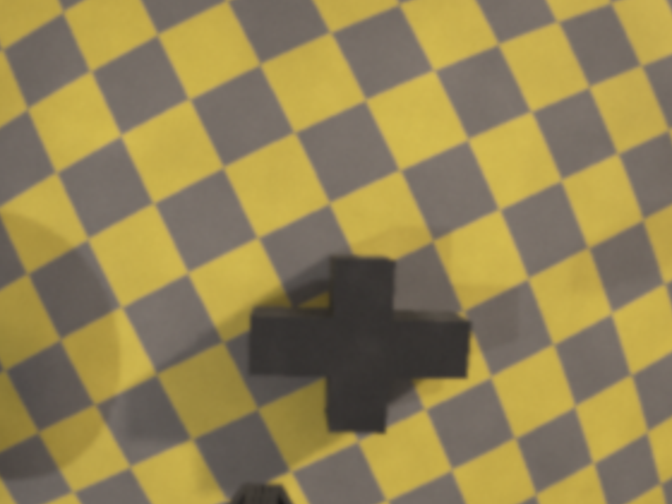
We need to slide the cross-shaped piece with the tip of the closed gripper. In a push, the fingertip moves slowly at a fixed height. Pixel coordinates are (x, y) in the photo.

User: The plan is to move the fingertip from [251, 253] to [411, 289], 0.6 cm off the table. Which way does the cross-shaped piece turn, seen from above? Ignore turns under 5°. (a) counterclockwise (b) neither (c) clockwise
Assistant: c
